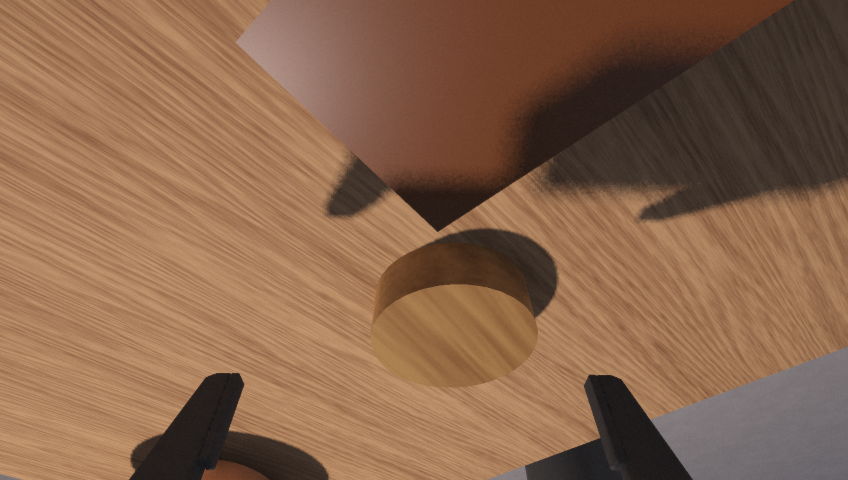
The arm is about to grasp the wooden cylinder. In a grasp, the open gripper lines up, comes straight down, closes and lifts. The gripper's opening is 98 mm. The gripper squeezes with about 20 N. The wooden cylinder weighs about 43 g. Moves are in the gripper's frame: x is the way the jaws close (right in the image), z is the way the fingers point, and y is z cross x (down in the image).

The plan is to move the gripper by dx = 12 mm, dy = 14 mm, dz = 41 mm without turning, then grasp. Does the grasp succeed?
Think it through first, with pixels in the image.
Open fingertips: (317, 303) and (575, 305)
Their height above the table: 15 mm
Way in: clear.
The fingers overlap it by 7 mm from their tips.
Width at the pads: 58 mm
Once gripped, the pads press on it about 20° from head-on.
Weight: about 43 g
Center of mass: (452, 320), 14 mm horizontally from the middle of where it's gripped
The pads can hold that.
Answer: Yes

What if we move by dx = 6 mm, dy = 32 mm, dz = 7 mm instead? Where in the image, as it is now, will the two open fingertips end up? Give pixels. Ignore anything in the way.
(289, 412) and (572, 413)

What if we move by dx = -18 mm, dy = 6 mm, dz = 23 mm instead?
(213, 326) and (508, 328)

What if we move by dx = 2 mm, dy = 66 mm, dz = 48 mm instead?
(315, 365) and (523, 367)

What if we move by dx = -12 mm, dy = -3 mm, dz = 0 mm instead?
(198, 372) and (546, 374)

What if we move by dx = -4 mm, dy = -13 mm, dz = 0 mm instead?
(212, 349) and (582, 351)

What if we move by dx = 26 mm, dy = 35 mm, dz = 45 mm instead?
(360, 328) and (593, 330)

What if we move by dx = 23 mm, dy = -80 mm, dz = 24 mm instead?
(293, 60) and (759, 69)
